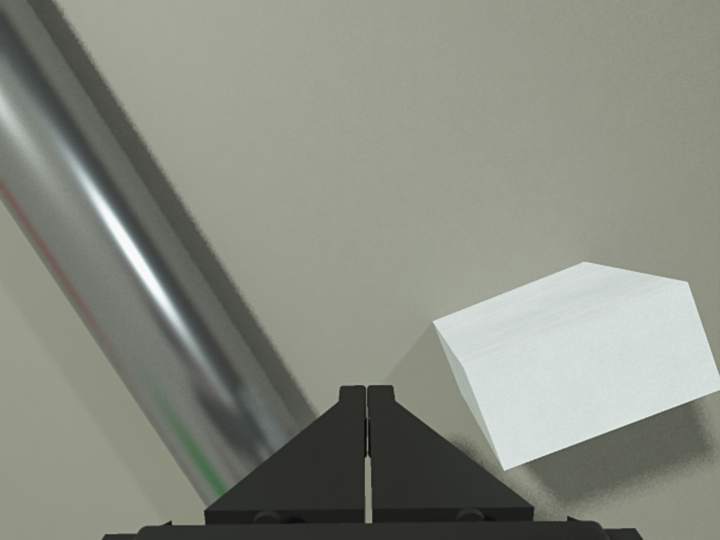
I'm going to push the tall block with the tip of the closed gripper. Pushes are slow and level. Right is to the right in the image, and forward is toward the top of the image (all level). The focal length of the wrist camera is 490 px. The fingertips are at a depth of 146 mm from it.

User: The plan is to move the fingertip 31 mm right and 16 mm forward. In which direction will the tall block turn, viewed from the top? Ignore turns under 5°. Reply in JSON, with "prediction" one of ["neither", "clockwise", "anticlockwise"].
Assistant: {"prediction": "clockwise"}

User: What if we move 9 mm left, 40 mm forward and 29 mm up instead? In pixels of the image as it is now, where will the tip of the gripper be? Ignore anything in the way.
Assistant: [328, 284]

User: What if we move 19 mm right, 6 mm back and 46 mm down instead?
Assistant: [415, 374]

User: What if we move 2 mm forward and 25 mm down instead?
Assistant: [366, 371]
